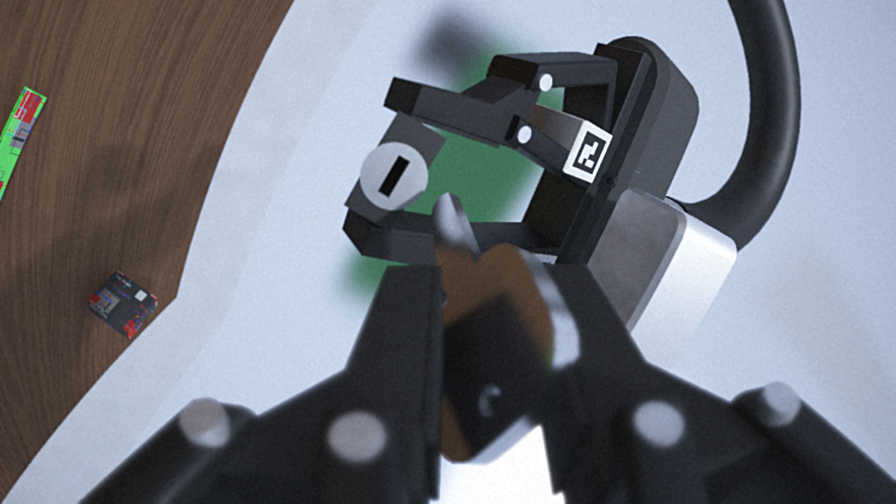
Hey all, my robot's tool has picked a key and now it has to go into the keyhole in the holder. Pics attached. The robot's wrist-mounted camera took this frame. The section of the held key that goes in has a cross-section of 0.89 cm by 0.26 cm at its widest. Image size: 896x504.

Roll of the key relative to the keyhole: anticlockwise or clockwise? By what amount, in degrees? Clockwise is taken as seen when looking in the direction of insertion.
4 deg anticlockwise

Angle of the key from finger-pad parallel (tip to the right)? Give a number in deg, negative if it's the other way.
-10

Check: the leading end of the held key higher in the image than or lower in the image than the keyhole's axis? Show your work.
Tip at [440, 204], keyhole at [393, 176]
Gap along the axis ≈ 3.0 mm
Pushed straight in, it lands at [439, 202]
Its miss has a component of 27.1 px toward the bottom of the picture
Scale that way ≈ 4.5 px/mm
Offset = 27.1 / 4.5 = 6.0 mm
So: Lower

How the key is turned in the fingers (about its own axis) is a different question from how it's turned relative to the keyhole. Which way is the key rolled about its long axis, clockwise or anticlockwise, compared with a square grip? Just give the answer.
Clockwise

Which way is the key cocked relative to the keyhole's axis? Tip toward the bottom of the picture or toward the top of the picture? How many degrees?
20 deg up
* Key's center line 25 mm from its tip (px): [463, 277]
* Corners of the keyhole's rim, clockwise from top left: [398, 154], [410, 161], [388, 197], [377, 191]
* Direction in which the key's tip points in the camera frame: [-0.16, -0.57, 0.81]
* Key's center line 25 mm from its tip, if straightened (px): [453, 229]
